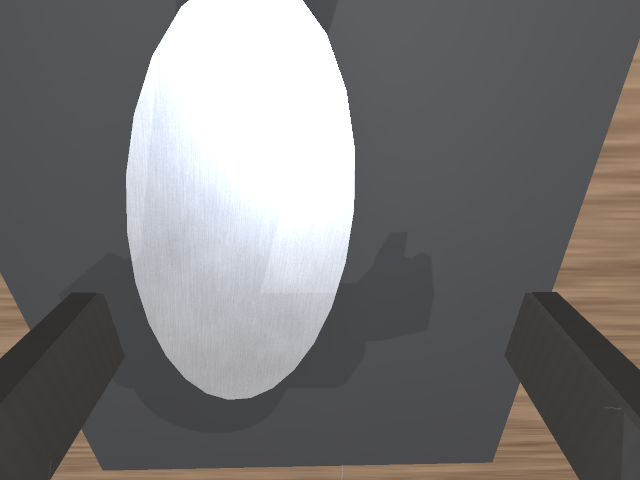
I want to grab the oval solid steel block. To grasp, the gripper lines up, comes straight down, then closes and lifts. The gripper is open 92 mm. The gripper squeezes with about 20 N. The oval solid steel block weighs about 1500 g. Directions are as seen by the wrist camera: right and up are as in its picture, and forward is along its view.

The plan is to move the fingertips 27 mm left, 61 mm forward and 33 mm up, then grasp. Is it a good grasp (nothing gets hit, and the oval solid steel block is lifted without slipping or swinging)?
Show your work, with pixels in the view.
Open fingertips: [132, 206] and [364, 206]
Their height above the table: 12 mm
Way in: a finger hits the oval solid steel block at [126, 202].
Answer: No
